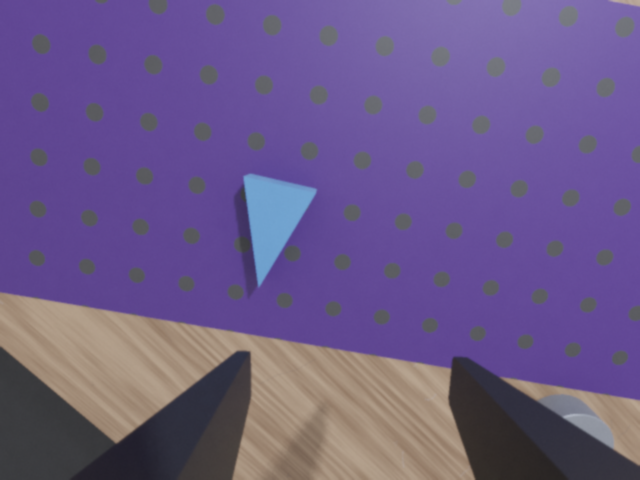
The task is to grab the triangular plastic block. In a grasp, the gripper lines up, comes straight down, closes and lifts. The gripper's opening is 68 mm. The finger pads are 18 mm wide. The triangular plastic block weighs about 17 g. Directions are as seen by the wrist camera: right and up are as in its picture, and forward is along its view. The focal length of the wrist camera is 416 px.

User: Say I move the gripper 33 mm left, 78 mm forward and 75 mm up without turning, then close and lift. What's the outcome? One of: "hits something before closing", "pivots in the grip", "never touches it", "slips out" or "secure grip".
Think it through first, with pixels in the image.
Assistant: Open fingertips: [213, 185] and [341, 188]
Their height above the table: 5 mm
Way in: clear.
The fingers overlap it by 13 mm from their tips.
Width at the pads: 35 mm
Once gripped, the pads press on it head-on.
Weight: about 17 g
Center of mass: [274, 217], 15 mm horizontally from the middle of where it's gripped
The pads can hold that.
Answer: secure grip

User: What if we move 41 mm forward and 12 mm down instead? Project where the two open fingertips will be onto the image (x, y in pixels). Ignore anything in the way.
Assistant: [266, 369] and [421, 374]

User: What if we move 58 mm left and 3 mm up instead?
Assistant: [81, 363] and [279, 369]

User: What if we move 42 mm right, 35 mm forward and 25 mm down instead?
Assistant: [362, 404] and [521, 409]
